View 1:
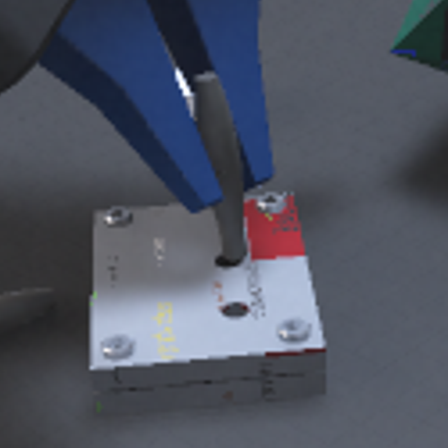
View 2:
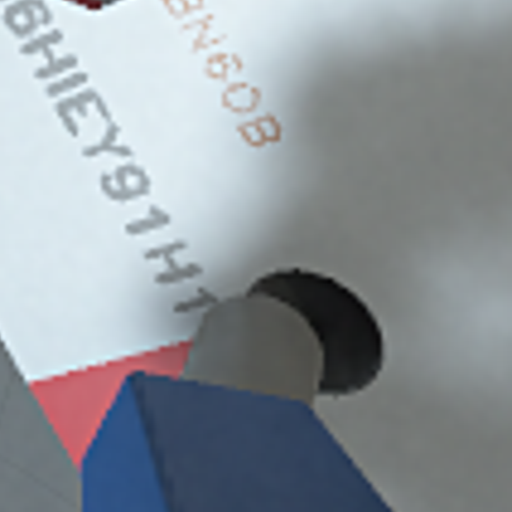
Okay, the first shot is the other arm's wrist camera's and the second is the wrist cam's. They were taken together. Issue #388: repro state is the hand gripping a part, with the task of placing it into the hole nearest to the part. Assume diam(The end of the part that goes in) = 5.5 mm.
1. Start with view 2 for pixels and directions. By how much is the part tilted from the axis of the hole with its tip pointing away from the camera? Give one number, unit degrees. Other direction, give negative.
0
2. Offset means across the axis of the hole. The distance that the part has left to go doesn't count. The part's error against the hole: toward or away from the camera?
Away
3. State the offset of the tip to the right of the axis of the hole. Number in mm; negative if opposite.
-1.6
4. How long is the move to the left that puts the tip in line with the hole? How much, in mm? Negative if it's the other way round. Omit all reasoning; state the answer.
-1.6
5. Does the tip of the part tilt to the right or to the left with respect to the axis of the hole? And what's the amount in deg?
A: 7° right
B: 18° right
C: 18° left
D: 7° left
D
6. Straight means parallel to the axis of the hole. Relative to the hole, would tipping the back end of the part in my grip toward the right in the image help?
No
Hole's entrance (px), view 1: (229, 260)
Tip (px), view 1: (235, 255)
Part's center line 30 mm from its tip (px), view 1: (213, 121)
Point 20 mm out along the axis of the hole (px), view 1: (222, 176)
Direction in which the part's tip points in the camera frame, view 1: [0.14, 0.83, 0.54]
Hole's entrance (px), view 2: (311, 333)
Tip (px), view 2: (262, 339)
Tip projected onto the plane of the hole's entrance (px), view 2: (272, 322)
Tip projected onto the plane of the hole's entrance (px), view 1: (236, 261)
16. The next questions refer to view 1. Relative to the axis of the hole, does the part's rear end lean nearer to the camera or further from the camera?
Further
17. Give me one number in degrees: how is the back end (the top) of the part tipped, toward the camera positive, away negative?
-6°
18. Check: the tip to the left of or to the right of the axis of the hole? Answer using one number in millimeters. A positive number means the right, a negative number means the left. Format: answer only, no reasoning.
1.5
